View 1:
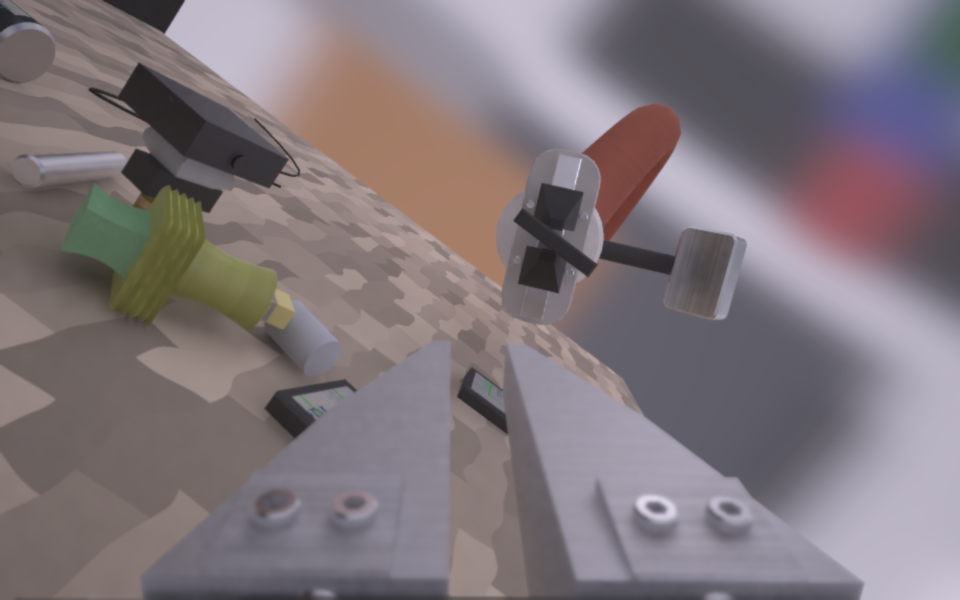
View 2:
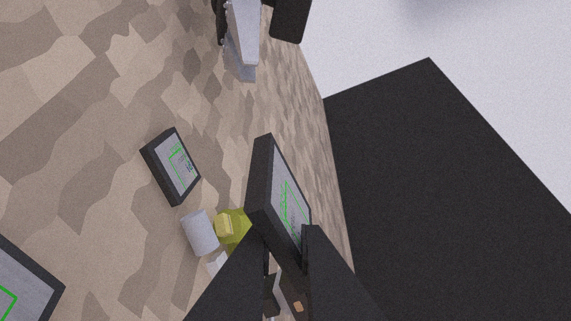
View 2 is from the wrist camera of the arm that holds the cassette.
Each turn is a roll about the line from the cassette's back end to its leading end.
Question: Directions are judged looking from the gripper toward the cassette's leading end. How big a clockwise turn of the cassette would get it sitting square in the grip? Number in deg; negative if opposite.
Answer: 24
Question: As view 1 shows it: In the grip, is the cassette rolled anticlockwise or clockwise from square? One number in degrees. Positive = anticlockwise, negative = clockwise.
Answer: -24
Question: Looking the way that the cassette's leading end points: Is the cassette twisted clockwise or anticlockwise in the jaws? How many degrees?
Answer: 24° anticlockwise
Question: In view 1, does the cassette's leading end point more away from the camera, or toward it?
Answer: toward
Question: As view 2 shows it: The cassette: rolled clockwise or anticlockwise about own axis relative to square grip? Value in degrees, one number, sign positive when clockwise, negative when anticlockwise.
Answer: -24
